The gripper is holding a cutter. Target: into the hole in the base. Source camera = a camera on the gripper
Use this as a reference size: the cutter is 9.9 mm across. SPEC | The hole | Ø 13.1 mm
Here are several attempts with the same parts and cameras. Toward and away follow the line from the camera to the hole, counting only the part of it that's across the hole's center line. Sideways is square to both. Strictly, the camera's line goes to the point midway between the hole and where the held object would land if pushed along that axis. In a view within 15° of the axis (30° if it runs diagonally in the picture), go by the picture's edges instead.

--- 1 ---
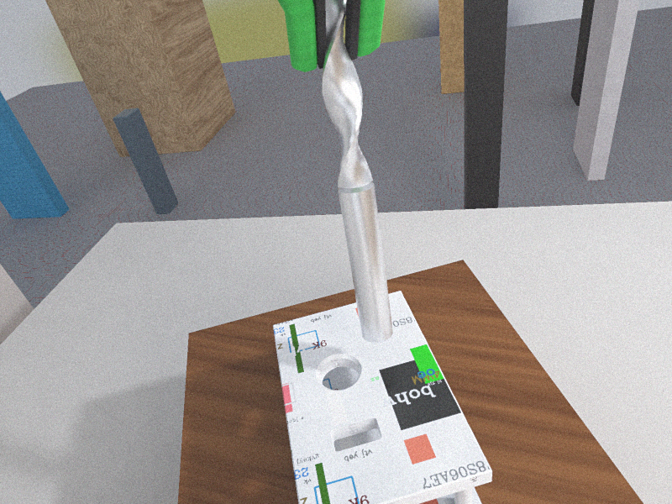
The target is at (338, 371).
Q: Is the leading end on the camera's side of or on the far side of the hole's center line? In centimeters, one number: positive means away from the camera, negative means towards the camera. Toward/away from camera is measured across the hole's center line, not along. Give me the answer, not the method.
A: 0.10
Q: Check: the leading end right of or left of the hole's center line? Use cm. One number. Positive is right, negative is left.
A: 1.46
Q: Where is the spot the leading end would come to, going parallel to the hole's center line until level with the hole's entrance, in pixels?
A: (381, 360)
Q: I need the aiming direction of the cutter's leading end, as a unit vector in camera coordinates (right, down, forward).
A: [0.16, 0.90, 0.41]

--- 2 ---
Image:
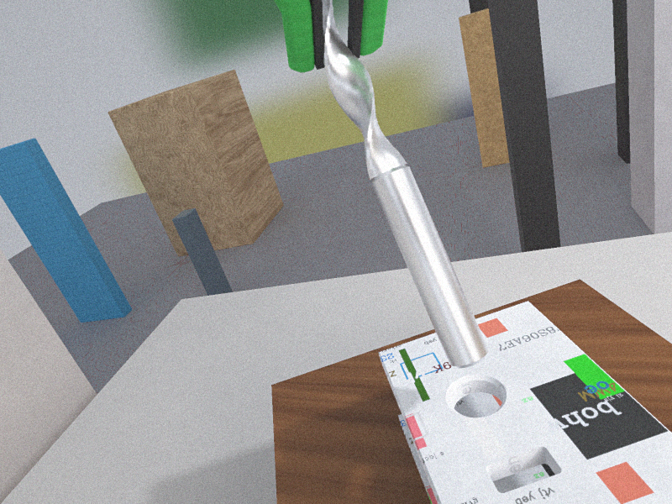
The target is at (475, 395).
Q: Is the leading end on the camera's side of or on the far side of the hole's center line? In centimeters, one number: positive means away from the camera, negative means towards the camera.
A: -0.17
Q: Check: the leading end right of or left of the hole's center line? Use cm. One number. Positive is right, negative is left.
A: 0.06
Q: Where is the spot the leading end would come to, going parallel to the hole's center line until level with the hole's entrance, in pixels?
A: (478, 399)
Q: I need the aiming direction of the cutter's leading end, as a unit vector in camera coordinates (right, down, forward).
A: [0.40, 0.92, 0.00]

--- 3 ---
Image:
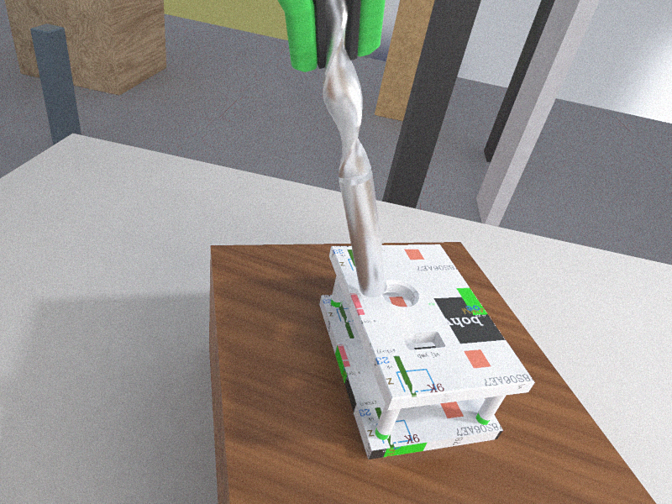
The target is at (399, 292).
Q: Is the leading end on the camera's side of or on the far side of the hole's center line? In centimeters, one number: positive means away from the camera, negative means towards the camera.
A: -0.75
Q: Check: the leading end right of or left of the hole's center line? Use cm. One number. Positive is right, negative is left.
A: -0.93
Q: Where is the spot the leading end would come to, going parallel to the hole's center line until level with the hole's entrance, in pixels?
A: (371, 297)
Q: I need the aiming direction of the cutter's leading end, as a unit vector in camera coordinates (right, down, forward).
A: [0.16, 0.73, 0.67]

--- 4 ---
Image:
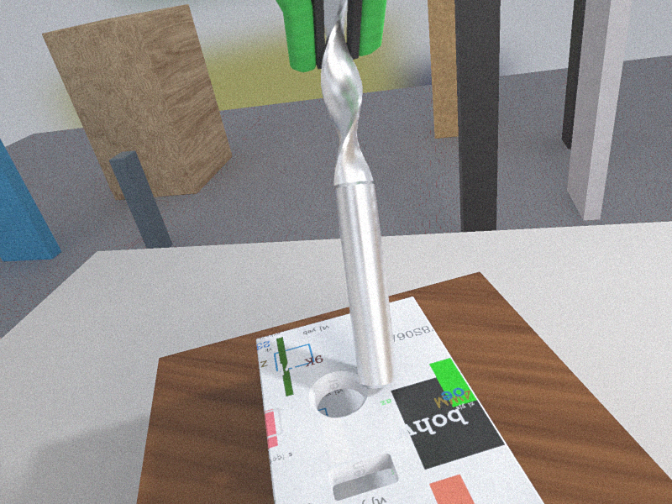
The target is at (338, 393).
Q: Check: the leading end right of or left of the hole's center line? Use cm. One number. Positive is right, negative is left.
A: 1.05
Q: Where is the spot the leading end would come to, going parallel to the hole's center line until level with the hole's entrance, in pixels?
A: (379, 388)
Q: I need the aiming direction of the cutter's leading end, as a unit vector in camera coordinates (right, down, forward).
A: [0.13, 0.99, 0.04]

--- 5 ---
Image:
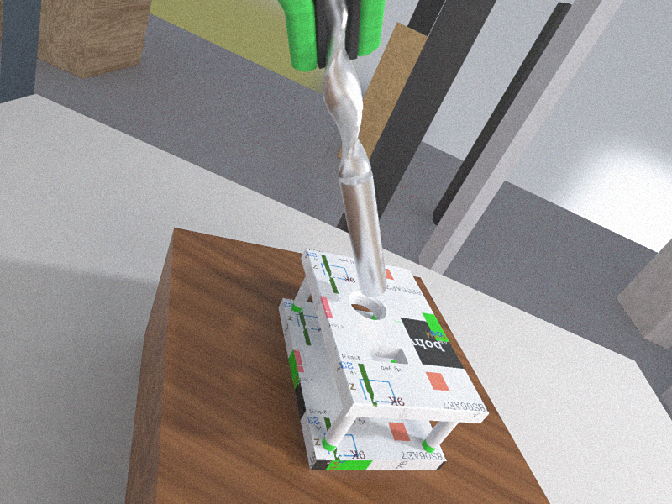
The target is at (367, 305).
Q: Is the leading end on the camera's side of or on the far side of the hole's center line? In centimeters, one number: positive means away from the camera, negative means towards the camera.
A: -0.11
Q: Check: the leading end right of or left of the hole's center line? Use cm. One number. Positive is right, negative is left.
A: -0.12
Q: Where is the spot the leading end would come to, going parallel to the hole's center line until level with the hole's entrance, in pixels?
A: (364, 305)
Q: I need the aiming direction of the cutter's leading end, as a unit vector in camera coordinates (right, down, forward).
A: [0.16, 0.73, 0.67]

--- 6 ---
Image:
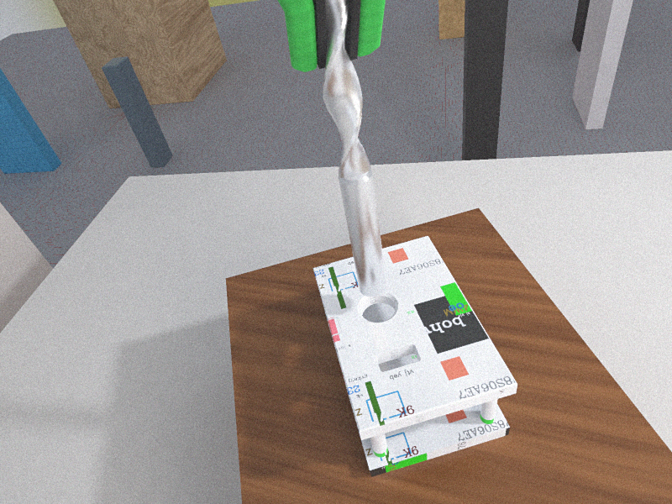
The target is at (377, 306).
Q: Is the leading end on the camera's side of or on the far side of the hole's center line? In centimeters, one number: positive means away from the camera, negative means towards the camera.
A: 0.11
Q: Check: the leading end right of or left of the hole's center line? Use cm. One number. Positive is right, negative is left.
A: -0.05
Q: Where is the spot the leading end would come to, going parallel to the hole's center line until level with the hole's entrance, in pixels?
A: (375, 304)
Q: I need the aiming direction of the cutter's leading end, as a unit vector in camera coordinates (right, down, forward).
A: [0.16, 0.72, 0.67]

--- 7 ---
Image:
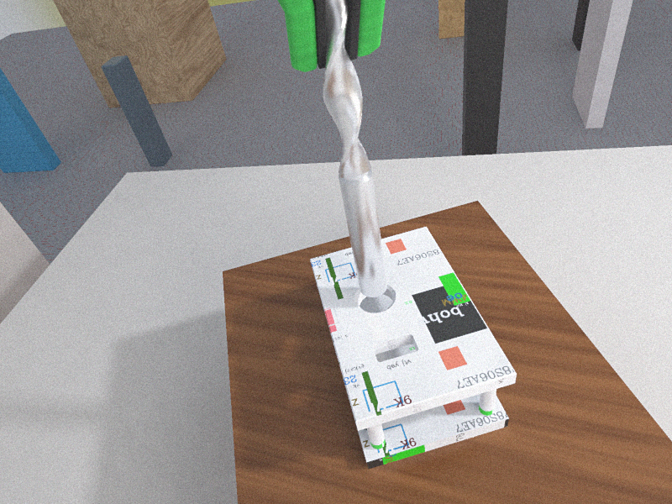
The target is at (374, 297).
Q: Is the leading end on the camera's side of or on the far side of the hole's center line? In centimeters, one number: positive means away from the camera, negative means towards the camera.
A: 0.00
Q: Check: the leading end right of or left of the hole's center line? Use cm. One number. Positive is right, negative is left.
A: 0.00
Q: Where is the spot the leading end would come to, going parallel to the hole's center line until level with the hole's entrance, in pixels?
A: (374, 297)
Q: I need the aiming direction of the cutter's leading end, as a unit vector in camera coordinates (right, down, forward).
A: [0.16, 0.73, 0.67]

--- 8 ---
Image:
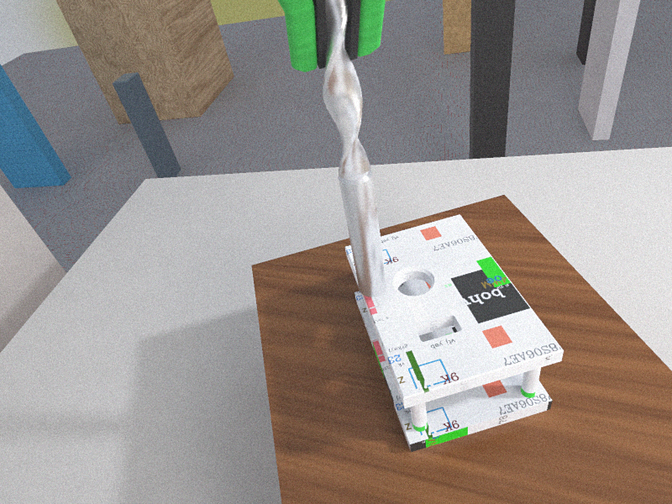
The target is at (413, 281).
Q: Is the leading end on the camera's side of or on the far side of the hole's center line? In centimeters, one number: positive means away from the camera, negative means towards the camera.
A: -0.43
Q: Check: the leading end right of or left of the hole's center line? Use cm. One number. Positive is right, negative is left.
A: -1.48
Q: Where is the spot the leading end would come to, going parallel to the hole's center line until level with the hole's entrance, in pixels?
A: (374, 294)
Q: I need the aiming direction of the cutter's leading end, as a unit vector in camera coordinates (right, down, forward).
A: [0.16, 0.72, 0.67]
